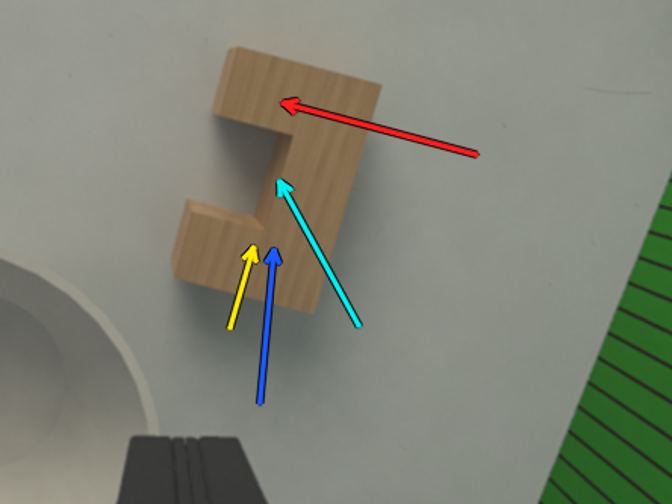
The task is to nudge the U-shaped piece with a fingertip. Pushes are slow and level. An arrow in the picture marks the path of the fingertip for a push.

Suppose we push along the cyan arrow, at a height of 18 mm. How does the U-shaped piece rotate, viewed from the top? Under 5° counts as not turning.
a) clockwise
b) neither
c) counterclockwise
a
